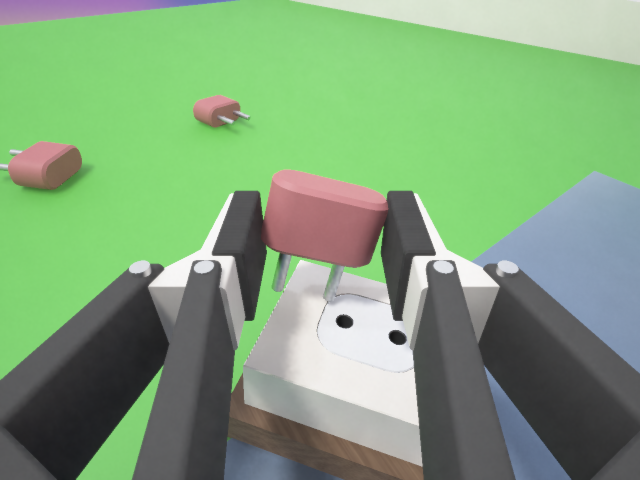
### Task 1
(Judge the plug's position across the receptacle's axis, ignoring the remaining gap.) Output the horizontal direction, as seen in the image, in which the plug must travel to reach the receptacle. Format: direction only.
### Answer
right

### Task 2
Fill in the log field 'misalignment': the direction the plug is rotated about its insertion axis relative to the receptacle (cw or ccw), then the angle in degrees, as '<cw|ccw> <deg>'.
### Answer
ccw 17

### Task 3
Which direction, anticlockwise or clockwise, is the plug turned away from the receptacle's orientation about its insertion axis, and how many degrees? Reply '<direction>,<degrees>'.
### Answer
anticlockwise,17

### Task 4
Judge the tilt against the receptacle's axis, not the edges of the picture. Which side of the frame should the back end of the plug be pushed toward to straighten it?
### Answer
Left

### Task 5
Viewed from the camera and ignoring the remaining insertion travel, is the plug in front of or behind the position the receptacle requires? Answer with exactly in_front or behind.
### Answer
behind

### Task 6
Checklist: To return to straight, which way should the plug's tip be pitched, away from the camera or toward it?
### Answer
The tip should be pitched 14° away from the camera.

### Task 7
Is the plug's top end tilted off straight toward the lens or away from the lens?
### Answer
Away from the lens, 14 degrees.

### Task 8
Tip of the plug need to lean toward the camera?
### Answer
No
